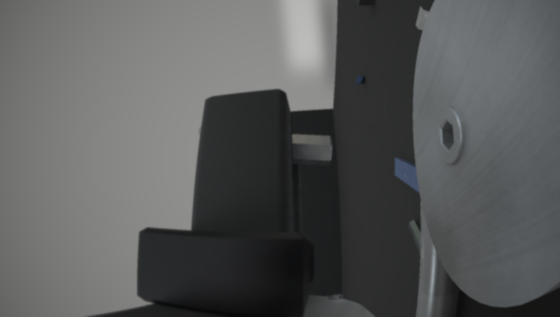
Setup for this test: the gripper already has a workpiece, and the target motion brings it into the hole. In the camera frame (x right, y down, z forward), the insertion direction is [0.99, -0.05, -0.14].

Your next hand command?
Swing the workpiece's back end 6° down in the image, pivoting on its leading end. Twist it 10° counterclockwise, as seen from its back end. Move the workpiece 3.1 mm up in the image and 1.7 mm away from the camera. Then slide it straight in.
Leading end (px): (331,151)
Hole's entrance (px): (446,135)
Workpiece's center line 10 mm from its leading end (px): (297,149)
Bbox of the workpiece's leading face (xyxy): [330, 138, 332, 163]
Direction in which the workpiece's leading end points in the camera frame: [0.99, 0.05, -0.13]
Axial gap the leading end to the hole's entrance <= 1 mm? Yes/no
No
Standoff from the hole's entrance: 39.1 mm
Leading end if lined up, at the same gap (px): (330,140)
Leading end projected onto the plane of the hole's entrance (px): (449,145)
